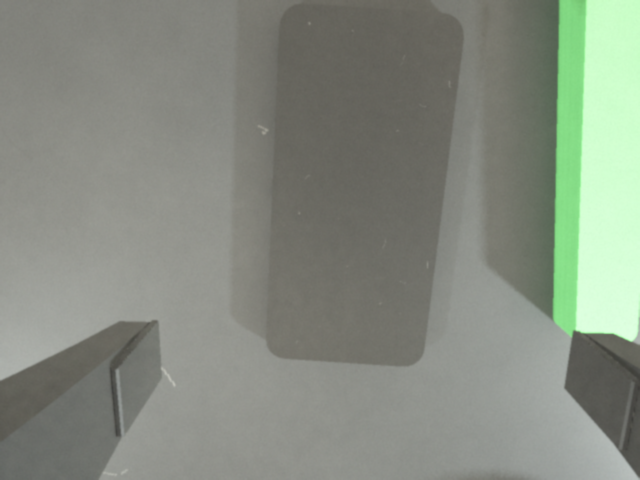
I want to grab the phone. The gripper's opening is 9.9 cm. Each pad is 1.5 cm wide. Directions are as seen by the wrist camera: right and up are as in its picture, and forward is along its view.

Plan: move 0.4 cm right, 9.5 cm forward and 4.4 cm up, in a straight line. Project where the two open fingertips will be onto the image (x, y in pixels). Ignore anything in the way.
(240, 200) and (466, 205)

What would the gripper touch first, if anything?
Nothing
